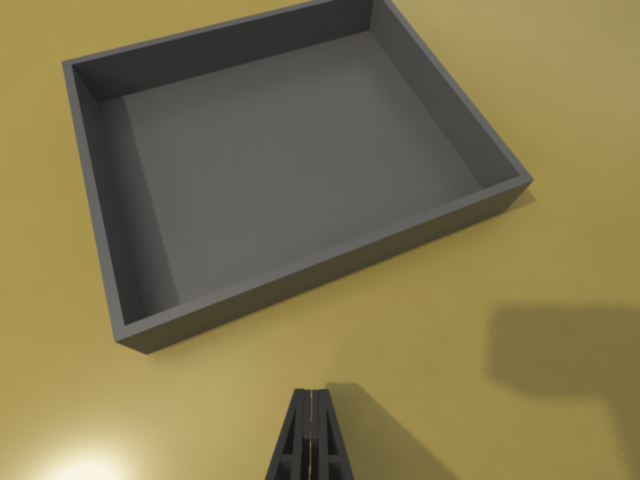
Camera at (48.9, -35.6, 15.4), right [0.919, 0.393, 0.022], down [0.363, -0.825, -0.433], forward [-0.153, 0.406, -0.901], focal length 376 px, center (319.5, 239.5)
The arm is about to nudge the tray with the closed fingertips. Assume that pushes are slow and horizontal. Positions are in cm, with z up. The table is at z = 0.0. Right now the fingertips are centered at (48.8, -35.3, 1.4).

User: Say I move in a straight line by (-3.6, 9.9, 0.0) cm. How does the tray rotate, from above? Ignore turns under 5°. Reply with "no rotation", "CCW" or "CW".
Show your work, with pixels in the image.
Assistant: The push goes from (311, 410) to (326, 159).
In the image, it goes mostly up.
The center of mass is at (283, 145). Projected to the push's height, it's at (282, 135).
The push's line passes right of the center of mass.
Pushing up, right of the center of mass, turns it counterclockwise.
Answer: CCW

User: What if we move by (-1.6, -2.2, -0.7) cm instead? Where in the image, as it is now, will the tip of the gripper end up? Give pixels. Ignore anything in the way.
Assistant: (241, 455)

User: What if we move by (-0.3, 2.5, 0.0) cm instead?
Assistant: (330, 337)

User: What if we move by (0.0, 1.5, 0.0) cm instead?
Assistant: (328, 367)
